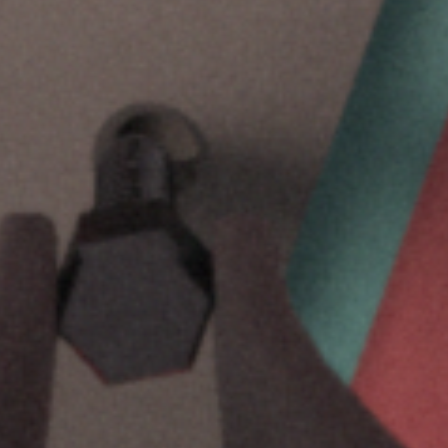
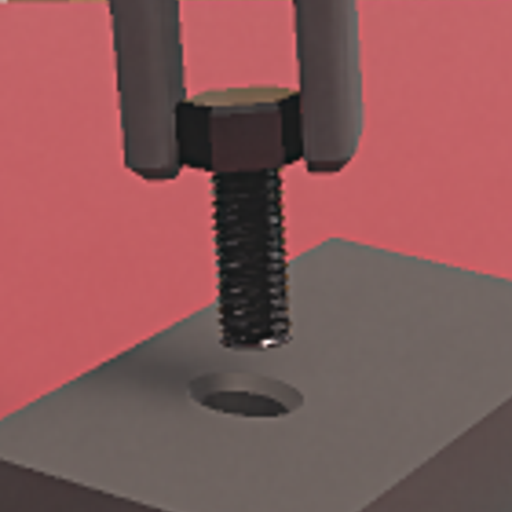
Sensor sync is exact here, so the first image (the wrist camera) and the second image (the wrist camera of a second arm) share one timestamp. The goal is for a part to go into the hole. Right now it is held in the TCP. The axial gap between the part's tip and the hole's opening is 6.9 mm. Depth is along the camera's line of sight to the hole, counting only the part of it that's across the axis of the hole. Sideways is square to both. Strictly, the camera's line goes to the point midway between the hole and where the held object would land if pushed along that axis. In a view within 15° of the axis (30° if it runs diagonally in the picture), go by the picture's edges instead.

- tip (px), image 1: [134, 170]
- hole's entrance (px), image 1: [152, 162]
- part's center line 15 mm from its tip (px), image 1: [134, 245]
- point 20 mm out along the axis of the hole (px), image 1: [115, 241]
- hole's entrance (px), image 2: [245, 394]
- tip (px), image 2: [255, 340]
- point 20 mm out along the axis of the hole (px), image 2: [265, 219]
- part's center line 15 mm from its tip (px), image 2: [247, 203]
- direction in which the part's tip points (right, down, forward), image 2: [0.10, 0.96, 0.25]
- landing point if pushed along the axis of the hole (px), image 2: [248, 400]
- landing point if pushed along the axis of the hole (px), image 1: [146, 146]
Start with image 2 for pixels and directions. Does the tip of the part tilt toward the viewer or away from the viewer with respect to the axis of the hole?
toward
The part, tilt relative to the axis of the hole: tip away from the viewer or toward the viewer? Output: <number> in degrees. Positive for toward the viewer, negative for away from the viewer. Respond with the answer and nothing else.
5
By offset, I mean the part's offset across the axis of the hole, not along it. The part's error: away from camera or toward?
Toward the camera.
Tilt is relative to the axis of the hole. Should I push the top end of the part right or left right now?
Right
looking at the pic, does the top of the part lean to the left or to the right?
left
